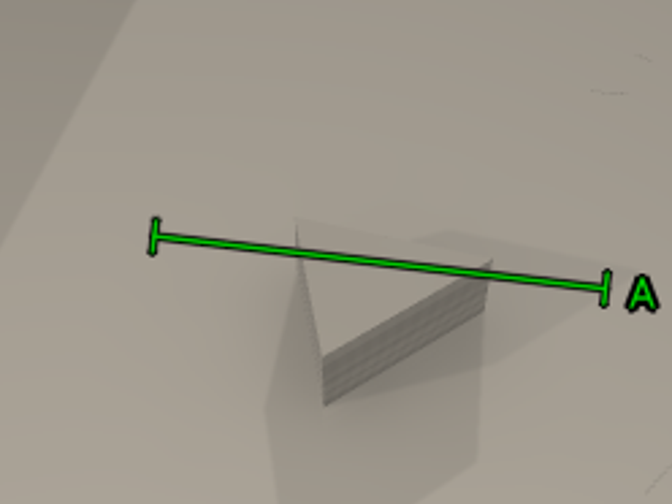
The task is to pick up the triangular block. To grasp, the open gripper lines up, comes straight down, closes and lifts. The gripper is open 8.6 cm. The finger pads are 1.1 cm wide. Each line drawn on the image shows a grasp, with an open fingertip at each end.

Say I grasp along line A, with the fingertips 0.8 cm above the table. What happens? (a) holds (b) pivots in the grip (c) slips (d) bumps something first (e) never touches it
a
